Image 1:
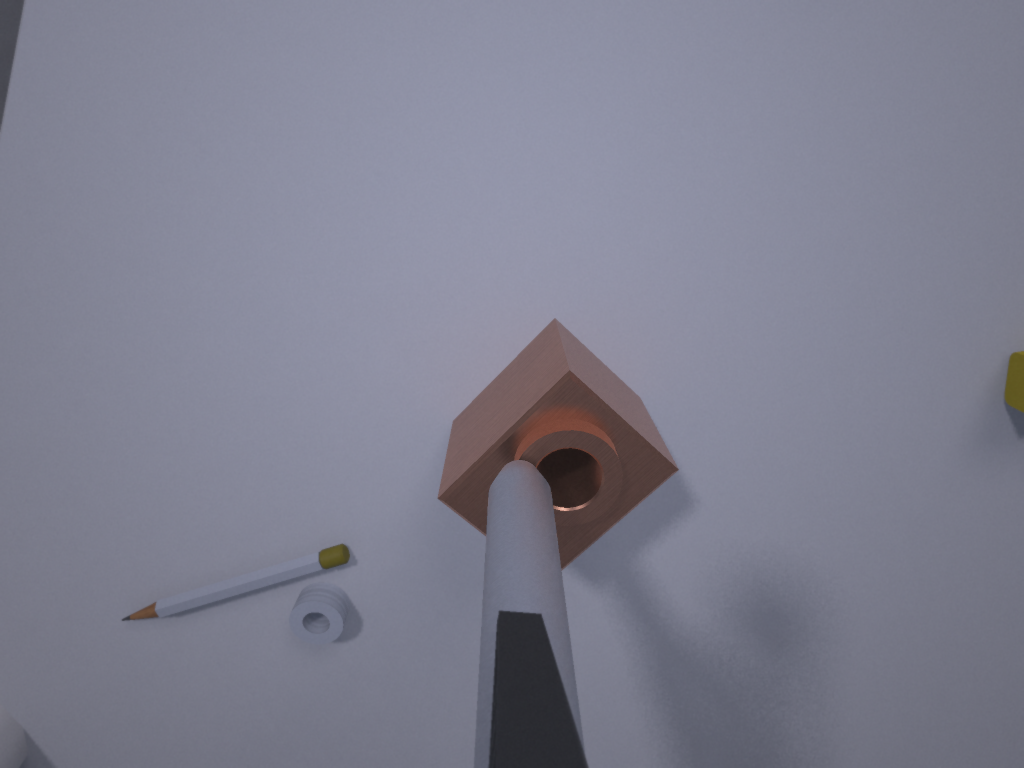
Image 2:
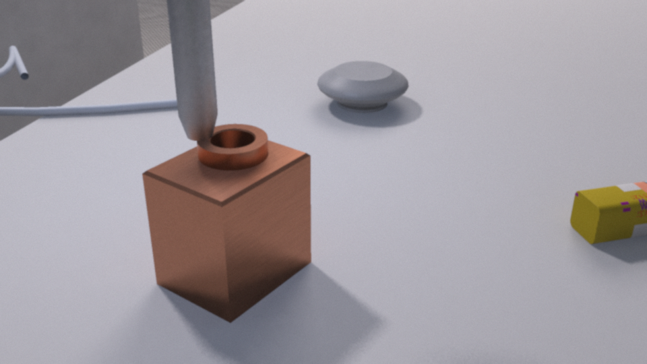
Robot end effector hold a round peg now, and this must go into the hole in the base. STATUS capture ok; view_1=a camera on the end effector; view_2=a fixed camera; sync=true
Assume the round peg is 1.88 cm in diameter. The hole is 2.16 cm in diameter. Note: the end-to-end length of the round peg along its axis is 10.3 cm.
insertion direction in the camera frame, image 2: [0.00, 0.88, 0.48]
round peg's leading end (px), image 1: (519, 477)
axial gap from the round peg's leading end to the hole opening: 1.5 mm
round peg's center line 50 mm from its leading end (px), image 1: (523, 581)

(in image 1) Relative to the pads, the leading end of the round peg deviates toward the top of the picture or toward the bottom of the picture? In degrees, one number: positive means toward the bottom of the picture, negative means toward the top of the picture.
0
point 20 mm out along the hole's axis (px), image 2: (229, 100)
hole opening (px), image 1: (568, 479)

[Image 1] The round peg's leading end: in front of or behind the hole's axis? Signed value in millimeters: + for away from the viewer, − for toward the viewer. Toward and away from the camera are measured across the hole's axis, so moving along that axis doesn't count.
-3.4
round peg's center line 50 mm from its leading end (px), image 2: (191, 35)
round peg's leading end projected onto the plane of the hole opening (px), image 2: (200, 138)
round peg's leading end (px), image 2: (200, 135)
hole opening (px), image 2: (232, 138)
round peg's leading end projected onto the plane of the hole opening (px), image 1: (519, 475)

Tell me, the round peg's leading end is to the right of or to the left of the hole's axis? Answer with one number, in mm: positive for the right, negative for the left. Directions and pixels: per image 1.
-15.3

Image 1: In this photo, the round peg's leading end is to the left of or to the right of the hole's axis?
left
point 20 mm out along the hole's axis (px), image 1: (574, 514)

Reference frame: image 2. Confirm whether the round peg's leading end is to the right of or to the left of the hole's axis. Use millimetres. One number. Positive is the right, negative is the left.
-15.5
